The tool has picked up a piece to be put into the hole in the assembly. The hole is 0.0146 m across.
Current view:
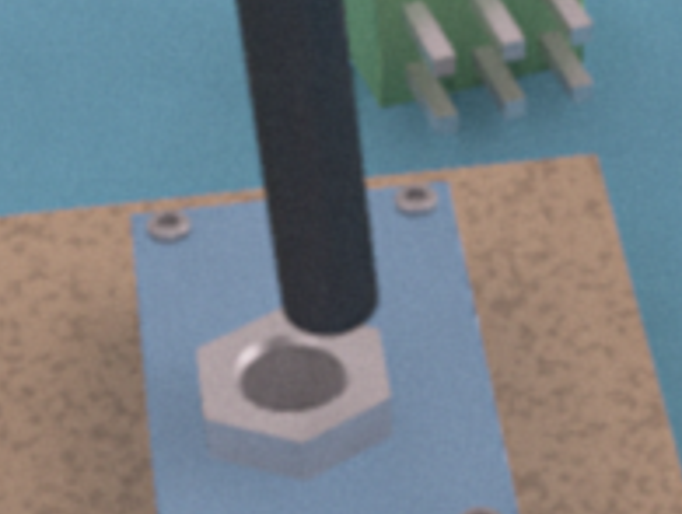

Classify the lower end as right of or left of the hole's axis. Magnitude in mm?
Right, 5.8 mm
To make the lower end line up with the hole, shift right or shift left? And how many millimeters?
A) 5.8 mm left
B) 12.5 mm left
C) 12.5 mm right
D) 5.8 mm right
A
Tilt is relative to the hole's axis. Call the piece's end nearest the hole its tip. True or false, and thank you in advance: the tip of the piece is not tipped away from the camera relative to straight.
False
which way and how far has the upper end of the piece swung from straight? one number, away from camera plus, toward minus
-8°
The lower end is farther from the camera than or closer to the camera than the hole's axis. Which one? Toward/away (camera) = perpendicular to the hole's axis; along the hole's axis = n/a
Closer
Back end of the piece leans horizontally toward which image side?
Left
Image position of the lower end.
(330, 300)
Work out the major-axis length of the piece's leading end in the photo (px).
99 px
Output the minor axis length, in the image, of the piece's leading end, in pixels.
72 px
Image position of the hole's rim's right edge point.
(346, 368)
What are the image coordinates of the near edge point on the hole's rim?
(295, 407)
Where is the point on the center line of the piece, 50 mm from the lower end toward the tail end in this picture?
(293, 29)
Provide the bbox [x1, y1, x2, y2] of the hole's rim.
[239, 338, 346, 407]
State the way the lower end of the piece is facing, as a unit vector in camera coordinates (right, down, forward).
[0.01, 0.68, 0.73]
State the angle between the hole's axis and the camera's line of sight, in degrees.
50°
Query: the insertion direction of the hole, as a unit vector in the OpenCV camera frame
[-0.01, 0.78, 0.62]
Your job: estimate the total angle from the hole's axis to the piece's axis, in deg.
8°
